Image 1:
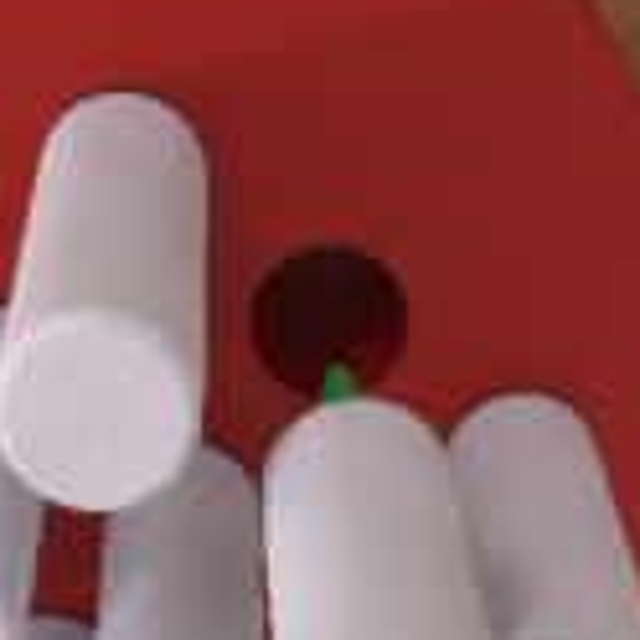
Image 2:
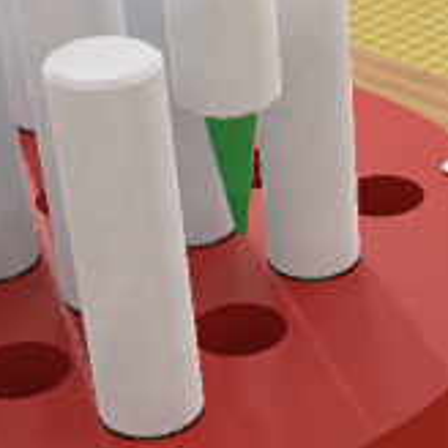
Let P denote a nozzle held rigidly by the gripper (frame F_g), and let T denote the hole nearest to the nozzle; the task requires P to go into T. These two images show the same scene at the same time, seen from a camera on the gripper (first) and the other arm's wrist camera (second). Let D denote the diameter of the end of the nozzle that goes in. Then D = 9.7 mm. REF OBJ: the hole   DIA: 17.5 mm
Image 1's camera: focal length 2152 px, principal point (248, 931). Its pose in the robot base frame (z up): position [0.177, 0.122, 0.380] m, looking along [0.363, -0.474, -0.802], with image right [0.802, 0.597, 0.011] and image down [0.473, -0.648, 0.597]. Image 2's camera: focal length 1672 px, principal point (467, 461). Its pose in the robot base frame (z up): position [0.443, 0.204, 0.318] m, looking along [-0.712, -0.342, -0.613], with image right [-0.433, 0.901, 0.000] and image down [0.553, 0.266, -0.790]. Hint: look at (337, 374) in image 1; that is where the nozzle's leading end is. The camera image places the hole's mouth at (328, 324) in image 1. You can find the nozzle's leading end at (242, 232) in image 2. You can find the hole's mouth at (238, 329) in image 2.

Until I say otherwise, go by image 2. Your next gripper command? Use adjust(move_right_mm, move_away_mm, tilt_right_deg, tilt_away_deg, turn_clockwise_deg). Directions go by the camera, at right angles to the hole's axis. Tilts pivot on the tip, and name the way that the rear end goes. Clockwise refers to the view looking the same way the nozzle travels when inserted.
adjust(-2.2, 0.0, 0, 1, 0)

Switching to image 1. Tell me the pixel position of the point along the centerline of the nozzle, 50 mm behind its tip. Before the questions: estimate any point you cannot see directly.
(376, 616)

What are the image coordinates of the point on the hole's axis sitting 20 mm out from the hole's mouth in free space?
(337, 398)

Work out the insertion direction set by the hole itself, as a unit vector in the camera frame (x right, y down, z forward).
[-0.01, -0.60, 0.80]

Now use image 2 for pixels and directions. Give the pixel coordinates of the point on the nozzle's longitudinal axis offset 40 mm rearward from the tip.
(220, 9)

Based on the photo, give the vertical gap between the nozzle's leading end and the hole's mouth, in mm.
19.3 mm

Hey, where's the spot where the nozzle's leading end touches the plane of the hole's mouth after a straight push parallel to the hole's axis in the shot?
(251, 328)

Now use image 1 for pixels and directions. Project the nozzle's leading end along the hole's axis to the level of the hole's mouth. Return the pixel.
(329, 304)
